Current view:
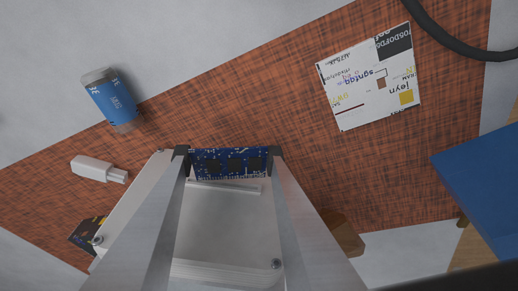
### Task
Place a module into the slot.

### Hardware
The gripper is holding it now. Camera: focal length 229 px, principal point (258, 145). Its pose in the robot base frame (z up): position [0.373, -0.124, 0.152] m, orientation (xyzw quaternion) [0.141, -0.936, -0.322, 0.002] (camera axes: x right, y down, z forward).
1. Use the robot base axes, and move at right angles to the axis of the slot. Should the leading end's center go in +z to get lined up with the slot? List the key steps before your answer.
Move right ≈ -6.2 mm, along [-0.96, -0.18, -0.20]
Move away from the camera ≈ -3.7 mm, along [0.19, 0.04, -0.98]
z: -6.2 × -0.2 + -3.7 × -0.98 = 4.9 mm
Answer: yes
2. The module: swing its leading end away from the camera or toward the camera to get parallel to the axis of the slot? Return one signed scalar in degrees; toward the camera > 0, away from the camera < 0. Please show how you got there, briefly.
If it were straight, the module would be seen about 44° from end-on
It's seen about 35° from end-on
Its tail end leans 44 - 35 = 9° toward the camera, so its leading end points away from the camera
Answer: +9
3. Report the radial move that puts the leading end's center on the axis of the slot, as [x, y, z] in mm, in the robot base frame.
[5.2, 1.0, 4.8]
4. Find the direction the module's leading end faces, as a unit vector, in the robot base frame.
[-0.22, 0.96, -0.16]
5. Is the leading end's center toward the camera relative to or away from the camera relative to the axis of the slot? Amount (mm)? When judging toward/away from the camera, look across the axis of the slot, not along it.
away, 3.7 mm
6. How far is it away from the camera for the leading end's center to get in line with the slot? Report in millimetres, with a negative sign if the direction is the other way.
-3.7
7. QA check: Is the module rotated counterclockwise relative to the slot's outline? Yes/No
Yes
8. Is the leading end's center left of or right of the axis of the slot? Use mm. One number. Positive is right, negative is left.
+6.2
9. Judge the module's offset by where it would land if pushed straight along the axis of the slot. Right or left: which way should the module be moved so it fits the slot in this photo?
left
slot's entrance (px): (222, 184)
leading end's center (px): (231, 178)
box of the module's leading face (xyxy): [197, 175, 264, 180]
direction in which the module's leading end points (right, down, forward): [-0.03, 0.69, 0.73]
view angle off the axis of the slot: 43°
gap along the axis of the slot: 1.9 mm
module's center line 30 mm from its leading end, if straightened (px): (231, 146)
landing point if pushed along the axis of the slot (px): (231, 180)
